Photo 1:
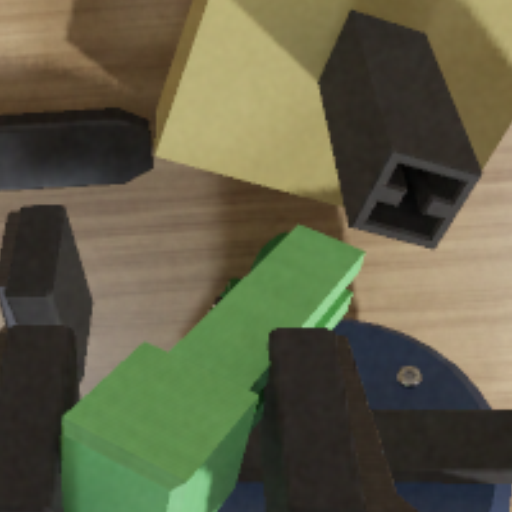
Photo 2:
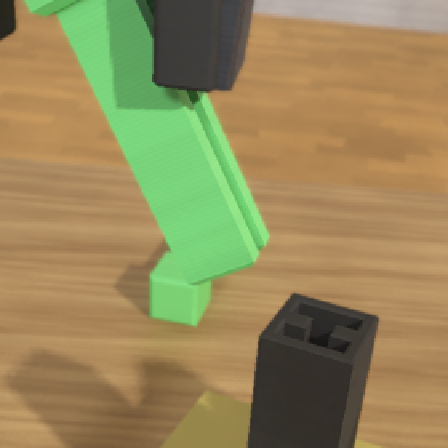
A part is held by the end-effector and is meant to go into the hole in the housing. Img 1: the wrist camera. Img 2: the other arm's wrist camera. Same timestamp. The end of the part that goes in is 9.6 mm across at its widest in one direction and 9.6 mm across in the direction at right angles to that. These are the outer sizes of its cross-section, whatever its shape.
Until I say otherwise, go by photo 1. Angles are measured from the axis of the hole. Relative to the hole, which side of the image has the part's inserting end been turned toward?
Right
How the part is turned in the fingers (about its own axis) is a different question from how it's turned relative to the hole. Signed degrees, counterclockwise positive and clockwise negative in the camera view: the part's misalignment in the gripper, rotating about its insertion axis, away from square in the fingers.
-8.6°
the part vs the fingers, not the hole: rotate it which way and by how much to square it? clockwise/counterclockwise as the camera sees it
counterclockwise, 8.6°
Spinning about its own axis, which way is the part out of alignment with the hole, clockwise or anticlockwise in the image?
It's out anticlockwise.
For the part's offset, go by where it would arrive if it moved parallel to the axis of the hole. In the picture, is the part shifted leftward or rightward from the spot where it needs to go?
It's shifted leftward.
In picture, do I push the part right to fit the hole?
Yes
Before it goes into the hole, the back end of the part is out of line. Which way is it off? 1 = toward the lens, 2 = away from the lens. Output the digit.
1
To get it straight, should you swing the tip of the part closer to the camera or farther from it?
closer
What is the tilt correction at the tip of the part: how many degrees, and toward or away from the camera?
19.0° toward the camera
